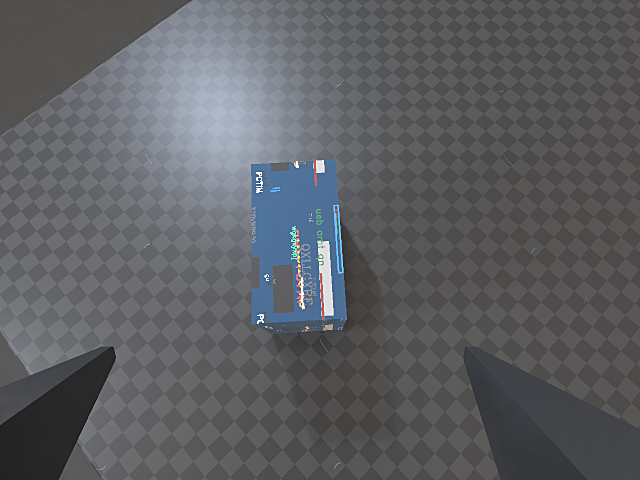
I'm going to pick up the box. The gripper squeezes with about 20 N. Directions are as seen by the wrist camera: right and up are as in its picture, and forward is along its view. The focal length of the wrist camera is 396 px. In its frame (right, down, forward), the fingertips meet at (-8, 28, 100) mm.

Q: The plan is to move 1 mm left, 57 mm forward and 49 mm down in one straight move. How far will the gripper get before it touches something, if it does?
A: All the way

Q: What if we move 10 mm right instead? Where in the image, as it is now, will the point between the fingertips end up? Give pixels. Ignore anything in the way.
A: (329, 352)

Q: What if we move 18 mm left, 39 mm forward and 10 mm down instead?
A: (245, 349)

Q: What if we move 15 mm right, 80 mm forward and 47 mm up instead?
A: (334, 199)

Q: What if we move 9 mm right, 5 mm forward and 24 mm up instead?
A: (325, 256)

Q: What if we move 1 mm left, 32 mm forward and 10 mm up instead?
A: (292, 295)

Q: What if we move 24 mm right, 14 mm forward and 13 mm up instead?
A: (374, 294)
